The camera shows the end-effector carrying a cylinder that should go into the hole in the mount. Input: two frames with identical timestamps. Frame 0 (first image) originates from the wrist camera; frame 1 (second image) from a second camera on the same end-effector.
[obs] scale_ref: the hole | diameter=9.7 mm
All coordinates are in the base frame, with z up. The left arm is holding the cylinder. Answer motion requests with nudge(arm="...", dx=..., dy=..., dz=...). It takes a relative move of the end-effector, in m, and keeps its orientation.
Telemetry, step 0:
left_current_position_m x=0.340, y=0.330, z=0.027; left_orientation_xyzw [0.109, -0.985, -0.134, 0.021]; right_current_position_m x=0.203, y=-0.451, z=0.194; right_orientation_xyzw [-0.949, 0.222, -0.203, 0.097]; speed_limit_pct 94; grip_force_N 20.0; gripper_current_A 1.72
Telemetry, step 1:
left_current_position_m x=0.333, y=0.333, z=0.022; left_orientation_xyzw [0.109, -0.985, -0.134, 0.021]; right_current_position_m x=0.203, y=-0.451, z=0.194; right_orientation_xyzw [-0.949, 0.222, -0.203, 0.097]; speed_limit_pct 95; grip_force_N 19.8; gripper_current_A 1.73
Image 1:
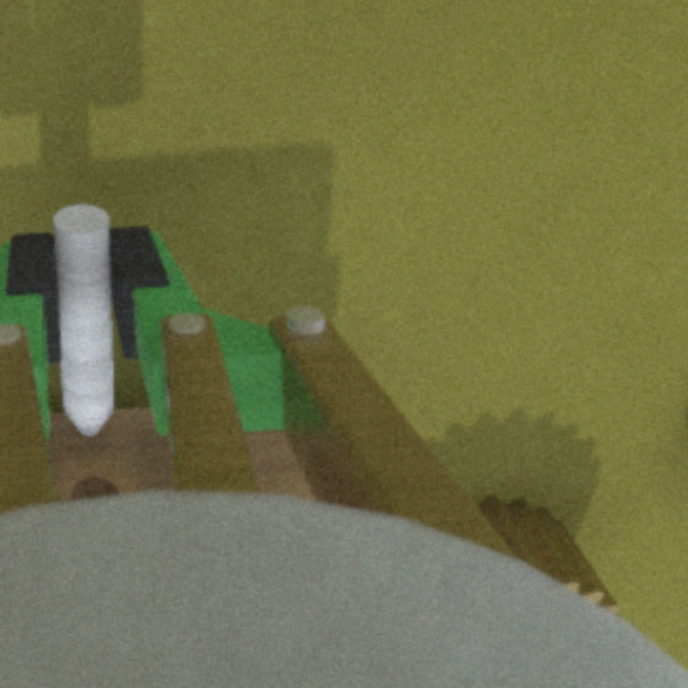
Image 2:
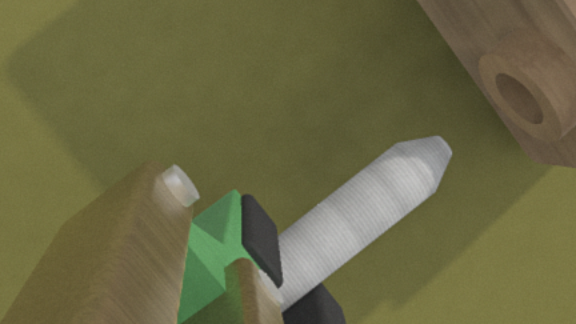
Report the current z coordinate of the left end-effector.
0.022 m
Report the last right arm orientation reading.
[-0.949, 0.222, -0.203, 0.097]
